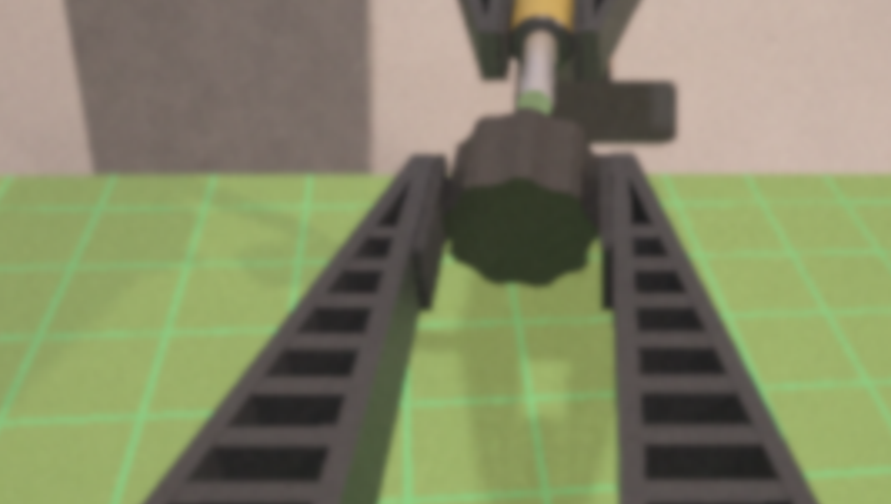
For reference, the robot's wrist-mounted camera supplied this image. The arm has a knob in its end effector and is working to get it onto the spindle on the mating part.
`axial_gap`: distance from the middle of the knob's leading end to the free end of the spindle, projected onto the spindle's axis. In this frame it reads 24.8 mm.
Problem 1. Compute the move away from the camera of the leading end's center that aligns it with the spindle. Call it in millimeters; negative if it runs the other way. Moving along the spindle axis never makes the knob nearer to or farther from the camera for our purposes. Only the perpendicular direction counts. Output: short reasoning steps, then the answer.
Leading end at (528, 163), spindle at (534, 104)
Gap along the axis ≈ 24.8 mm
Pushed straight on, it lands at (535, 92)
Its miss has a component of 12.7 px closer to the camera
Scale that way ≈ 4.81 px/mm
Offset = 12.7 / 4.81 = 2.6 mm
Answer: 2.6
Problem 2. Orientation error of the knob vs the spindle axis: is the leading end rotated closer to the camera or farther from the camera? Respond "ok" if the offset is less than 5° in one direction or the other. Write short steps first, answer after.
If it were straight, the knob would be seen about 32° from end-on
It's seen about 42° from end-on
Its tail end leans 42 - 32 = 10° farther from the camera, so its leading end points closer to the camera
Answer: Closer
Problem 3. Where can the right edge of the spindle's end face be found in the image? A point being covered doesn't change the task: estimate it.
(551, 106)
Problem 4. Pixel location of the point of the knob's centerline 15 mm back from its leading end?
(520, 229)
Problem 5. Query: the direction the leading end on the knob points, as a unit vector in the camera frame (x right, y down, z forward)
[0.03, -0.67, 0.74]
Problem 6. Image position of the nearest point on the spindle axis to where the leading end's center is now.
(526, 177)
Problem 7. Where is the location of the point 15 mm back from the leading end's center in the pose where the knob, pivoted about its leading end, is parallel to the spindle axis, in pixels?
(522, 216)
